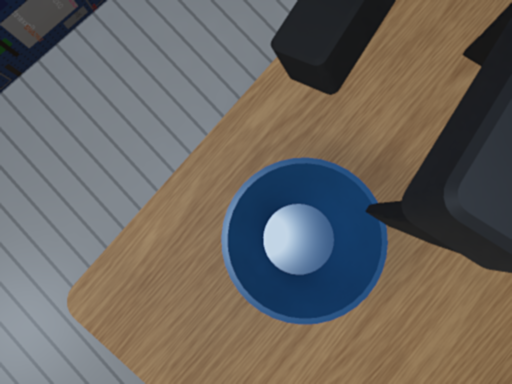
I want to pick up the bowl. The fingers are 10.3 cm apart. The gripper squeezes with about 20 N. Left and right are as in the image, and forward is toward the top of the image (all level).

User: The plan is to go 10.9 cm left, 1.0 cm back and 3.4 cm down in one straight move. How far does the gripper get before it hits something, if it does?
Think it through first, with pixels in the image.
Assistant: Path of the gripper's tip: [428, 136] to [239, 162]
Height above the table: 6.0 cm to 2.6 cm
After 7.9 cm, a finger hits the bowl at [234, 223].
Answer: About 7.9 cm
